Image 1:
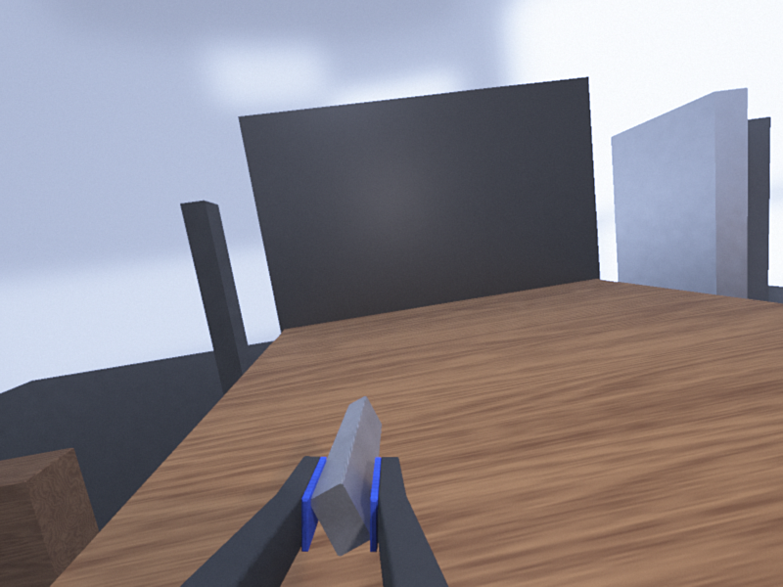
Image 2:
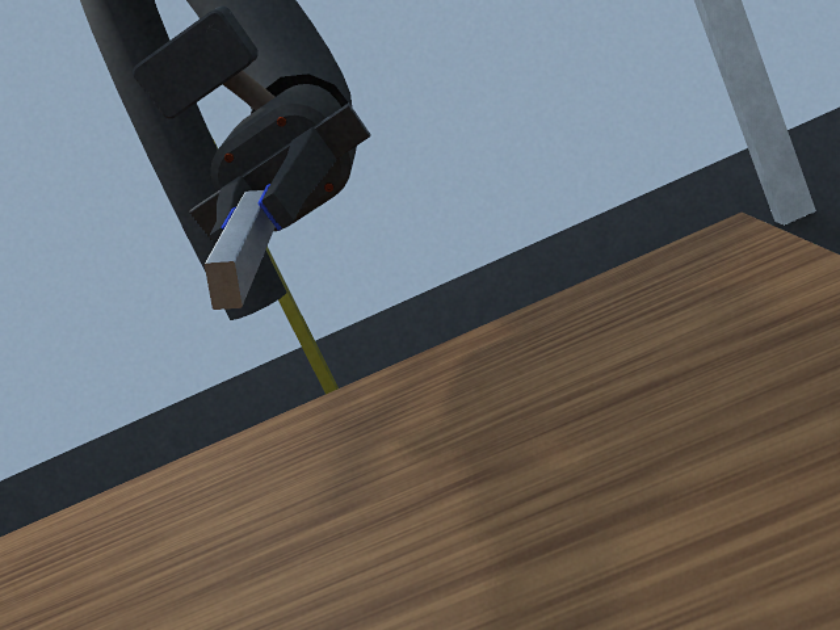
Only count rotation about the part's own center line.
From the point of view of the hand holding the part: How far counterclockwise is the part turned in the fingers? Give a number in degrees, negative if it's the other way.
29

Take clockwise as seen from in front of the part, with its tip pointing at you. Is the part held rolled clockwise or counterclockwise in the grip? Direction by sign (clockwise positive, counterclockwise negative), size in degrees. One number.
29

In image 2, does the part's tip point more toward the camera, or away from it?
toward

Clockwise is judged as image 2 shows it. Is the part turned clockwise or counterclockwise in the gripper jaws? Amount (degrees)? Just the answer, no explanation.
29° clockwise

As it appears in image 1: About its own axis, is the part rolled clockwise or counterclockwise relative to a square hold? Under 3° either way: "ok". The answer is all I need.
counterclockwise
